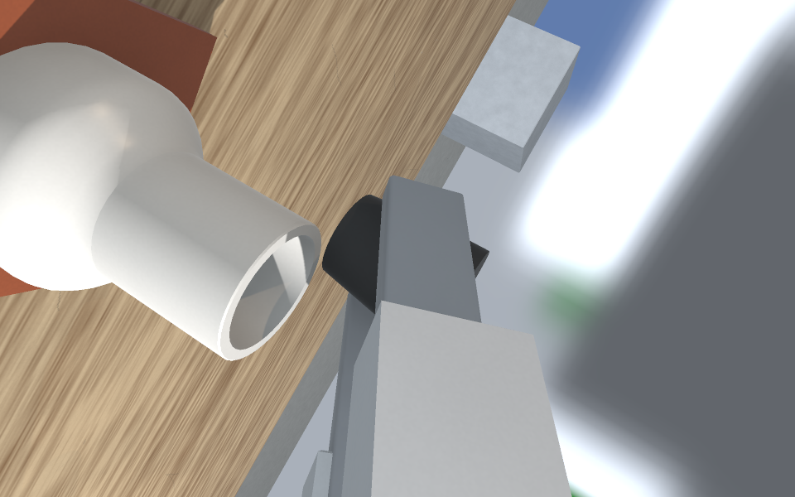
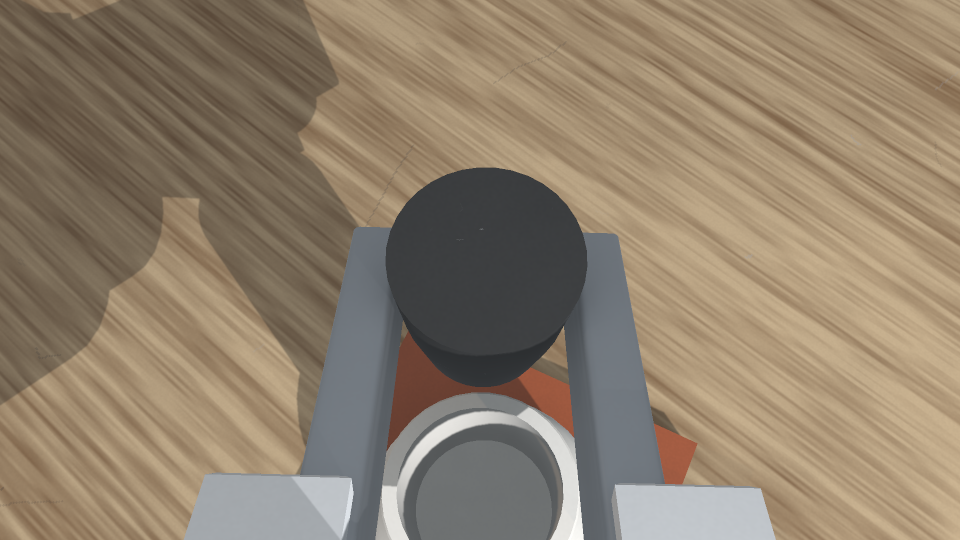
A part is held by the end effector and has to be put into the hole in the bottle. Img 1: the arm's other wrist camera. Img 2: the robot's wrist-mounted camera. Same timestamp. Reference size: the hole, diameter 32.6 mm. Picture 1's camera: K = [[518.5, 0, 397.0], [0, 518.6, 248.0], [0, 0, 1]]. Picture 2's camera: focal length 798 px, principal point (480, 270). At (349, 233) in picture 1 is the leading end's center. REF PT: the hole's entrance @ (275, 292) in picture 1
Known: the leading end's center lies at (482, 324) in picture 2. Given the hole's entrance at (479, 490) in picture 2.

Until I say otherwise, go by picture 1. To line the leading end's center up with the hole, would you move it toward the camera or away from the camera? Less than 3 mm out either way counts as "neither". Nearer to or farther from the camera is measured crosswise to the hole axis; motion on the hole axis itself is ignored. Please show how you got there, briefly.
Leading end at (349, 233), hole at (275, 292)
Gap along the axis ≈ 0.7 mm
Pushed straight in, it lands at (347, 232)
Its miss has a component of 29.5 px away from the camera
Scale that way ≈ 1.24 px/mm
Offset = 29.5 / 1.24 = 23.8 mm
=> toward

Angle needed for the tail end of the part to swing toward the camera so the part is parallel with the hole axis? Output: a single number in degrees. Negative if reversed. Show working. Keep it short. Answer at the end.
If it were straight, the part would be seen about 72° from end-on
It's seen about 73° from end-on
Its tail end leans 73 - 72 = 1° away from the camera, so its leading end points toward the camera
=> 1
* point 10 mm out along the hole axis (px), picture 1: (308, 313)
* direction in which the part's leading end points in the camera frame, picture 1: [-0.83, -0.51, 0.20]
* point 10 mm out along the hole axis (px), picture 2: (478, 484)
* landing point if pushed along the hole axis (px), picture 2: (482, 325)
